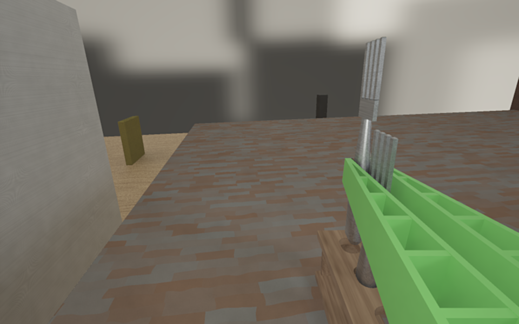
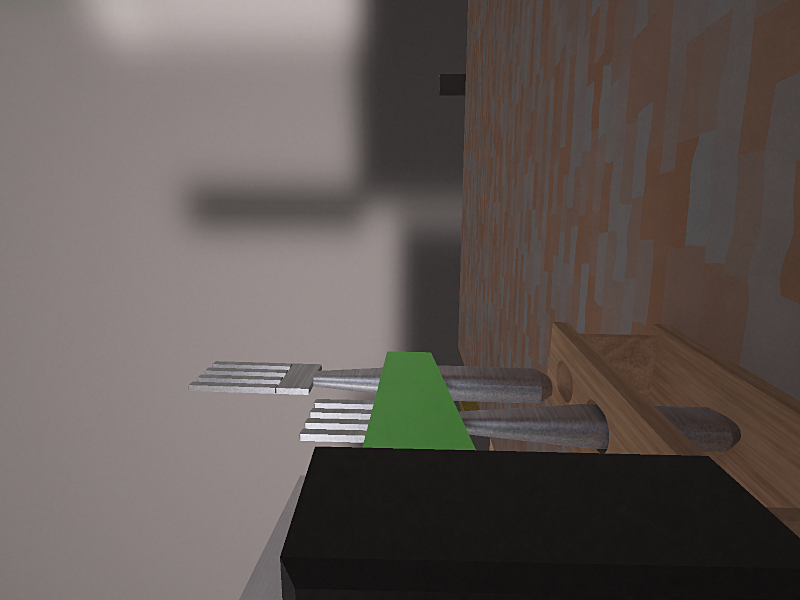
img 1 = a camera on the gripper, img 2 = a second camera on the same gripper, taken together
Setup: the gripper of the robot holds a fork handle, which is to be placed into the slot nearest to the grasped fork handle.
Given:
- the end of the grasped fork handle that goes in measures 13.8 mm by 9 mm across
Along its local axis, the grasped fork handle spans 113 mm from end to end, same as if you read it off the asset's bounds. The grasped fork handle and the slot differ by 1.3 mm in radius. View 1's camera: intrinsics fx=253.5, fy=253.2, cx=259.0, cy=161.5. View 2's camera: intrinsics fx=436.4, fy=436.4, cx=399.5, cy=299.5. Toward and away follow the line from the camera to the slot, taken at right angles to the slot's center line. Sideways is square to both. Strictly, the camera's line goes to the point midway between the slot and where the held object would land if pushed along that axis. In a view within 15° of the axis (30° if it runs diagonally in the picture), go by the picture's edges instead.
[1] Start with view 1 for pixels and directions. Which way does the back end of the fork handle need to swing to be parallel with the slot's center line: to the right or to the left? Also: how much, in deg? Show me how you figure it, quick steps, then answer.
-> Leading end at (353, 241)
50 mm back along its center line: (361, 164)
If it were straight, that would be at (361, 164)
The difference has a component of 0.4 px to the right
At about 1.93 px/mm, that's 0.4 / 1.93 = 0.2 mm
Its back end leans asin(0.2 / 50) = 0° that way
Answer: 0 degrees

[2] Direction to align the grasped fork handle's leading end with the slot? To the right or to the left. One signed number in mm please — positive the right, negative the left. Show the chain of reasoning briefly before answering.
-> Leading end at (353, 241), slot at (349, 245)
Gap along the axis ≈ 6.2 mm
Pushed straight in, it lands at (352, 249)
Its miss has a component of 3.1 px to the right
Scale that way ≈ 1.7 px/mm
Offset = 3.1 / 1.7 = 1.8 mm
Answer: -1.8

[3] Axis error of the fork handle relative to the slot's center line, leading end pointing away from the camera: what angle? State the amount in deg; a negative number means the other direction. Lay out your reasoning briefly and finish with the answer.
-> Leading end at (353, 241)
50 mm back along its center line: (361, 164)
If it were straight, that would be at (361, 164)
The difference has a component of 0.2 px further from the camera
At about 0.55 px/mm, that's 0.2 / 0.55 = 0.4 mm
Its back end leans asin(0.4 / 50) = 0° that way
Answer: 0

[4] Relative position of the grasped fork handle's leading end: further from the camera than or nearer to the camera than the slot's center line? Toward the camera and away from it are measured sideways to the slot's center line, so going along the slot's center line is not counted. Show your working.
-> View 1: leading end at (353, 241), slot at (349, 245)
View 2: leading end at (548, 385), slot at (564, 381)
Let g be the gap along the axis, d the offset away from view 1's camera, and s the offset to the right in view 1
s ≈ 1.8 mm
In view 1 it looks 3.0 mm out along the axis: 0.82 g + 0.57 d = 3.0
In view 2 it looks 1.6 mm across the axis (down is positive): -0.74 d - 0.67 s = 1.6
Solving: g = 6.3 mm, d = -3.8 mm
Answer: Nearer

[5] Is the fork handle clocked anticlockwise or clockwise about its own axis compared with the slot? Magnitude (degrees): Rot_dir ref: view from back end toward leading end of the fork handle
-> 0 degrees
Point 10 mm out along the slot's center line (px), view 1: (351, 231)
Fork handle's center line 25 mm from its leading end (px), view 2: (470, 383)
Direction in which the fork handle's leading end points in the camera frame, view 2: [1.00, 0.02, -0.04]
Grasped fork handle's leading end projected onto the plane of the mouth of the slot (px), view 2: (568, 386)
